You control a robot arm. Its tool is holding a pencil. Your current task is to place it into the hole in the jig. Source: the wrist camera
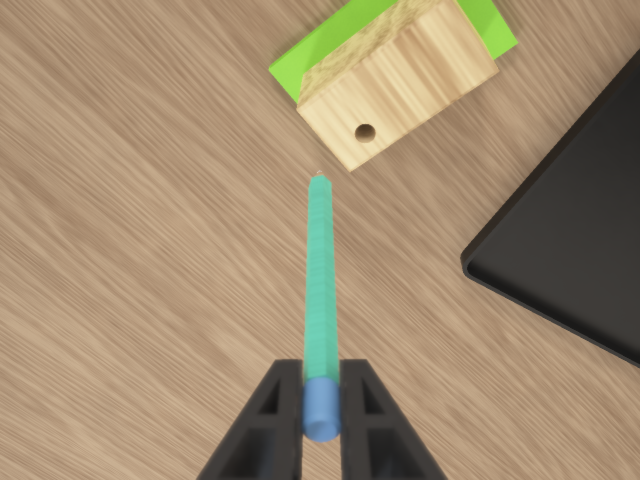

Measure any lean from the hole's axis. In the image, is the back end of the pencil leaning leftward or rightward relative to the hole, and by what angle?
Rightward, 3°
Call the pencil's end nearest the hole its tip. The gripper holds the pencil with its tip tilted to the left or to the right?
The tip is tilted to the left.
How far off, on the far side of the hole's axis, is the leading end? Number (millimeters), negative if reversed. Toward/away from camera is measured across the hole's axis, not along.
-4.2
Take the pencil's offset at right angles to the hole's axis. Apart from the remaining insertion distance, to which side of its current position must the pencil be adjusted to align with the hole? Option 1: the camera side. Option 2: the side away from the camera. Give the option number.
2
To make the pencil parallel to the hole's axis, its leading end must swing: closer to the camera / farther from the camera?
Closer
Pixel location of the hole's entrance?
(365, 133)
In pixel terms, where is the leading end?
(319, 171)
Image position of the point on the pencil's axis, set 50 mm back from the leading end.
(320, 240)
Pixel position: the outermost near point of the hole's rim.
(365, 123)
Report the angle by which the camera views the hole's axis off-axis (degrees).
24°
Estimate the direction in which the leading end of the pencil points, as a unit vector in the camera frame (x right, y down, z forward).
[0.01, -0.51, 0.86]
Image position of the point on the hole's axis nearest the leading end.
(366, 182)
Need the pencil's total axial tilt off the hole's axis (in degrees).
4°
